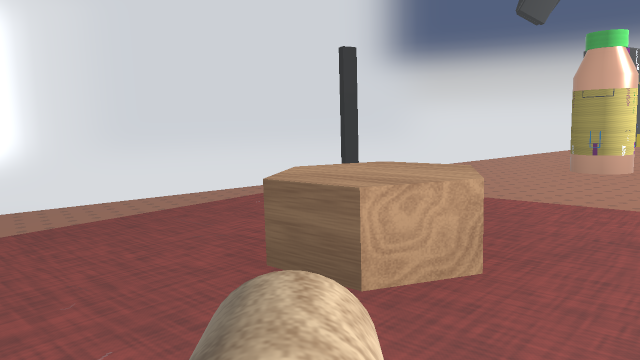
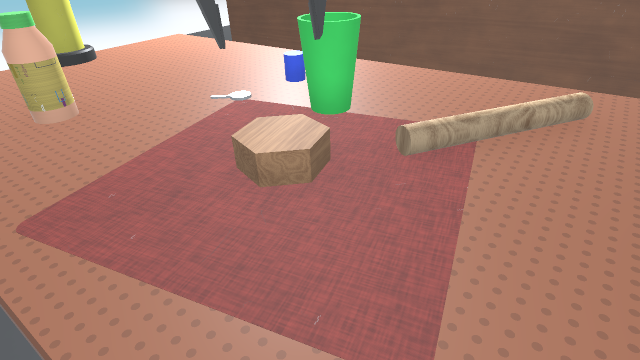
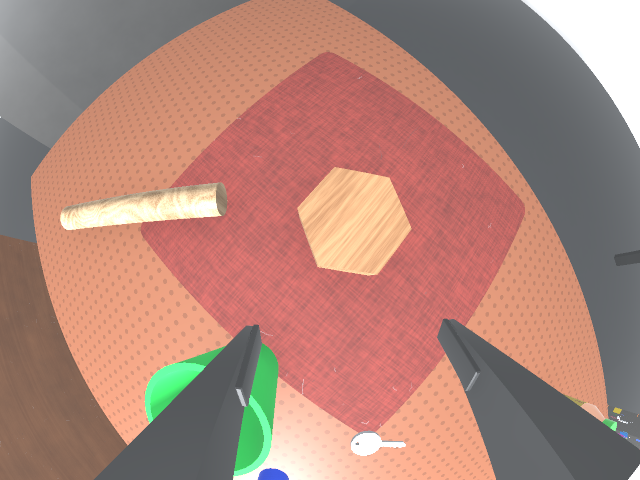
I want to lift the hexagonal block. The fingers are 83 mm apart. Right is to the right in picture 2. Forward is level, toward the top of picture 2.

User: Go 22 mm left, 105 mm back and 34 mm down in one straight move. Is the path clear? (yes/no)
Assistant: yes
